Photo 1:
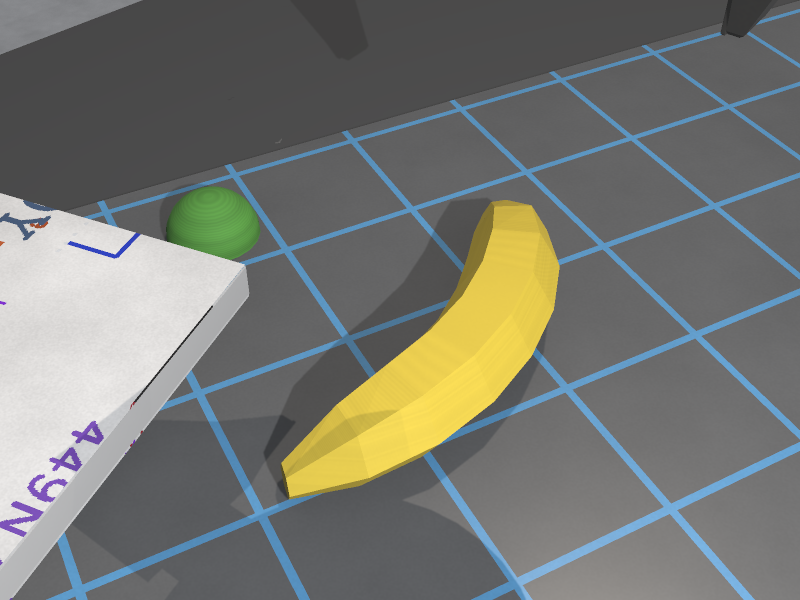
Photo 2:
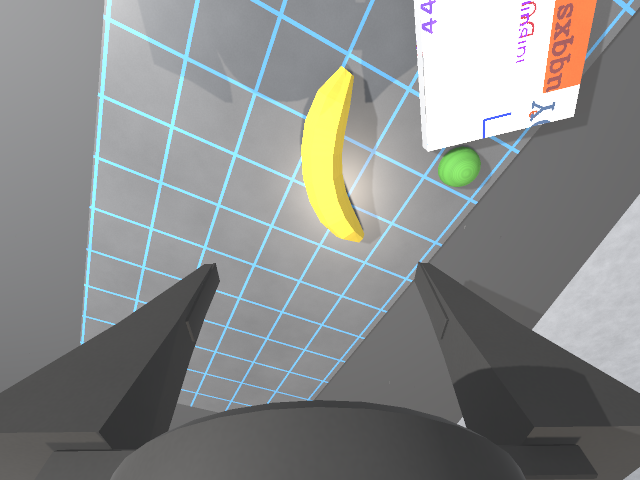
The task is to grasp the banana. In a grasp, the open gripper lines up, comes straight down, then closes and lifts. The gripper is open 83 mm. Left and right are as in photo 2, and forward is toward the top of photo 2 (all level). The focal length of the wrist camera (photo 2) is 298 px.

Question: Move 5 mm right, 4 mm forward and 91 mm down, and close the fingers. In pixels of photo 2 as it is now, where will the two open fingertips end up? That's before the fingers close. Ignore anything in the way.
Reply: [262, 182] and [386, 182]

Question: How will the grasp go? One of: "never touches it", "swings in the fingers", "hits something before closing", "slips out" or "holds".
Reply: never touches it
